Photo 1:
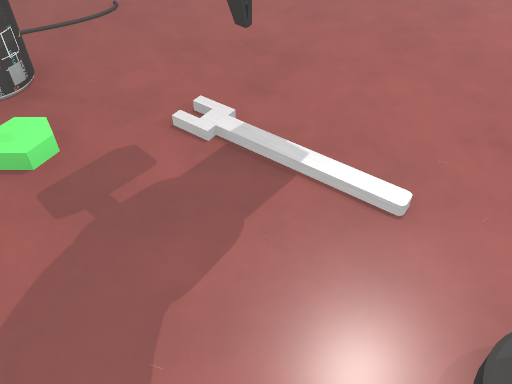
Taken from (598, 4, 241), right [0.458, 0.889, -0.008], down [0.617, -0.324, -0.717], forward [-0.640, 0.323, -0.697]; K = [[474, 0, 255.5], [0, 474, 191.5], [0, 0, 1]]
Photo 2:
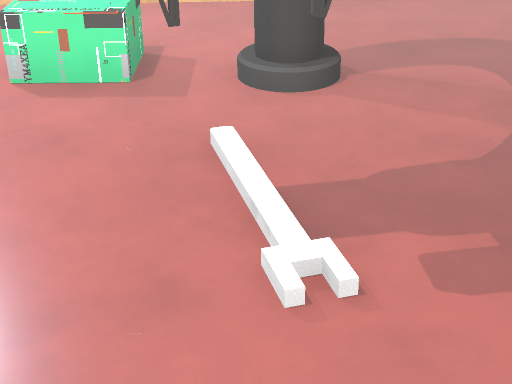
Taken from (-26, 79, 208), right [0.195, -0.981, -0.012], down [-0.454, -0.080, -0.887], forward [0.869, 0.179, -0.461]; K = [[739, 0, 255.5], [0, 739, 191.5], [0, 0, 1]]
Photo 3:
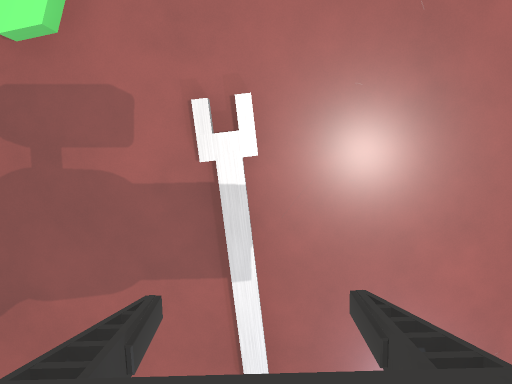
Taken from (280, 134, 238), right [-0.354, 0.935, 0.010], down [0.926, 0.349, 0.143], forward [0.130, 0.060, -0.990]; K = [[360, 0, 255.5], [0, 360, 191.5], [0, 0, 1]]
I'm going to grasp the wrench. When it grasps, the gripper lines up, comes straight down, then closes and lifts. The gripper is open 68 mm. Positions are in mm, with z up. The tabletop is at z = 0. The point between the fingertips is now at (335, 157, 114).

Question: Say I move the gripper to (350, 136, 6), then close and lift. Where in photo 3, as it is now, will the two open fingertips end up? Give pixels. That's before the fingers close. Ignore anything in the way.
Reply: (166, 241) and (269, 239)

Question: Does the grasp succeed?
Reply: Yes

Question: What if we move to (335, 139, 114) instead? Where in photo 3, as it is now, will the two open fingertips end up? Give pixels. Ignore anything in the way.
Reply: (116, 290) and (304, 285)

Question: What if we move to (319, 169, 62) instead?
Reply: (221, 238) and (356, 234)

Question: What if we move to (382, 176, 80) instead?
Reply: (186, 373) and (328, 370)

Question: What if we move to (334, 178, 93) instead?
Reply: (224, 298) and (383, 294)

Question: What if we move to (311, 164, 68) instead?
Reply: (217, 223) and (358, 220)

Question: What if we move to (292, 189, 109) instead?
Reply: (288, 225) and (473, 221)
